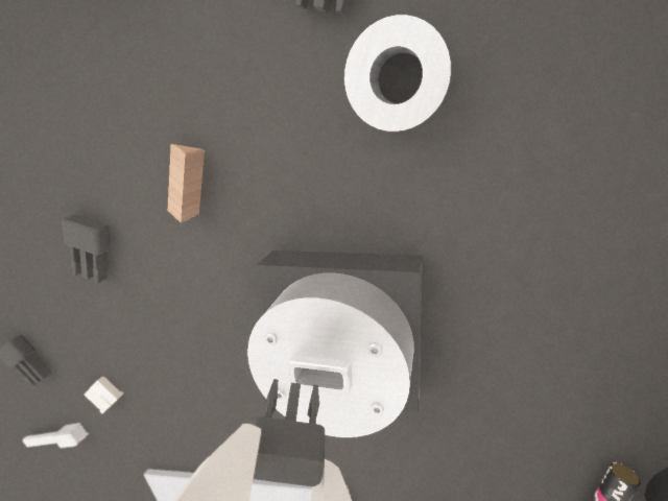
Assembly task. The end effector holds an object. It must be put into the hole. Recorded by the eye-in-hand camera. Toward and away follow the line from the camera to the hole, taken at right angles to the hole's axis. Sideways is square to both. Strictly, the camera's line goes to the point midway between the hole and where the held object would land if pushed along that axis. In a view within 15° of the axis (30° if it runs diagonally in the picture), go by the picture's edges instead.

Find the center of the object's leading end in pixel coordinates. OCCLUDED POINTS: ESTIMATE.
(294, 389)

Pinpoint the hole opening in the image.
(318, 378)

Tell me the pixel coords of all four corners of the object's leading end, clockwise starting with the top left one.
(273, 378), (318, 385), (315, 399), (271, 393)

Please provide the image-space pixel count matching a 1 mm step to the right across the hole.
2.8

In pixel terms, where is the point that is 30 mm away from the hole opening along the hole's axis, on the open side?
(286, 449)

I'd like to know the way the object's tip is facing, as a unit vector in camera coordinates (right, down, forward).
[0.00, -0.34, 0.94]

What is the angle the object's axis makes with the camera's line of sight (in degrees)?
40.9°

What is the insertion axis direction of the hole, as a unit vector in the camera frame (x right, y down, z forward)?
[0.27, -0.36, 0.89]

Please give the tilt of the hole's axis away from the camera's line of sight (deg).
44.1°

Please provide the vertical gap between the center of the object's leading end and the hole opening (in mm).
7.1 mm

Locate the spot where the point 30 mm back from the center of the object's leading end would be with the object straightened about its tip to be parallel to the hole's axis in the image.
(255, 466)

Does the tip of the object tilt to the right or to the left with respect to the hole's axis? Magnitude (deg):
Left, 13.6°

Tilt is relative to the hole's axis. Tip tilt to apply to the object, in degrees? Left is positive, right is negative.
-13.6°

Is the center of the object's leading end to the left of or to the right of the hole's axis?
Left

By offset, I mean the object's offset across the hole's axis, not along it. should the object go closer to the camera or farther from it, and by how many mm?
closer to the camera, 2.5 mm

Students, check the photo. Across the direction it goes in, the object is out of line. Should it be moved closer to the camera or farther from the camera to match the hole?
Closer

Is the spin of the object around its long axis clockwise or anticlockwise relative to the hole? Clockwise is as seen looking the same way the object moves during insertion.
Clockwise

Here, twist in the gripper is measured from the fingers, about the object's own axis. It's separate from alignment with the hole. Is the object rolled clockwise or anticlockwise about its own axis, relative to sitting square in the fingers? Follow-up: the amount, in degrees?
Anticlockwise, 28.4°

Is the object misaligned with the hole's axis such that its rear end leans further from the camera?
No

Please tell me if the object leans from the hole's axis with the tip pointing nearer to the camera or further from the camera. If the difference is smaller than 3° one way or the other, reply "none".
Further
